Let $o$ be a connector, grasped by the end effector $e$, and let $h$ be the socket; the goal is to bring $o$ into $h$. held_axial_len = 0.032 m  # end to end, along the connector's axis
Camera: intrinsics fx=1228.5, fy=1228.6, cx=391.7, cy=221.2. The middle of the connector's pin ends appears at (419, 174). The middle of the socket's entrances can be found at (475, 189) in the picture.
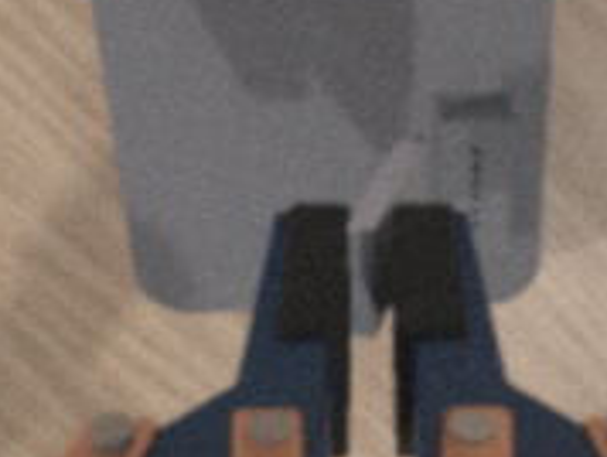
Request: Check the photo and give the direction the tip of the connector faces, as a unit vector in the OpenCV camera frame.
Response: [0.25, -0.46, 0.85]
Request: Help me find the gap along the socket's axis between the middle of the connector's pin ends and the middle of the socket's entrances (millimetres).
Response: 2.4
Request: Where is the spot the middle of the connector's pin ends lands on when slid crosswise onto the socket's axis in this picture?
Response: (477, 197)
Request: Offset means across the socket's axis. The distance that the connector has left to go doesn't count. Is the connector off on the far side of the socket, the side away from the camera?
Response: No
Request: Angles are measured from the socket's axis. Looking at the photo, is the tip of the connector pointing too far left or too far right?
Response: It's pointing too far right.
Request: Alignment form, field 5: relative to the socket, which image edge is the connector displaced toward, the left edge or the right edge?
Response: Left edge
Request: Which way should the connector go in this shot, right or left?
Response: It should go right.
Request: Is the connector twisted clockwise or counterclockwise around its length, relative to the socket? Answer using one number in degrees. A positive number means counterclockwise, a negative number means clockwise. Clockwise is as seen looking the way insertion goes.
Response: -1.5
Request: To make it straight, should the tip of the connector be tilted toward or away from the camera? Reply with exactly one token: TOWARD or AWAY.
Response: TOWARD
